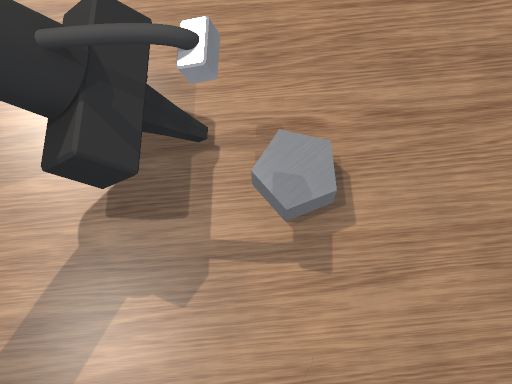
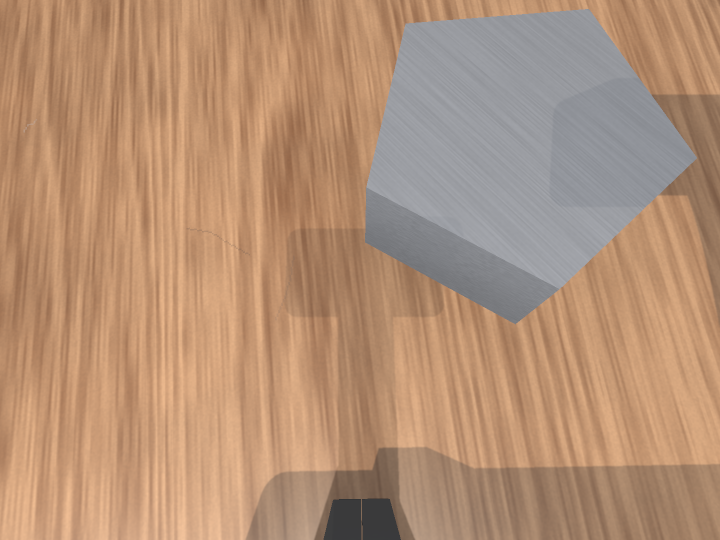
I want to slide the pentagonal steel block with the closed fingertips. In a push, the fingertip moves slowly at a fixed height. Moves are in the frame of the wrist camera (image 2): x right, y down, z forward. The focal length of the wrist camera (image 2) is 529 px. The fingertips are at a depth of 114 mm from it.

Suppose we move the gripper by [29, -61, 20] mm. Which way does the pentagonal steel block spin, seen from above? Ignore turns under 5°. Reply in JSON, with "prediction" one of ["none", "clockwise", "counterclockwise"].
{"prediction": "none"}

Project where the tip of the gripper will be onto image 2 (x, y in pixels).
[473, 236]
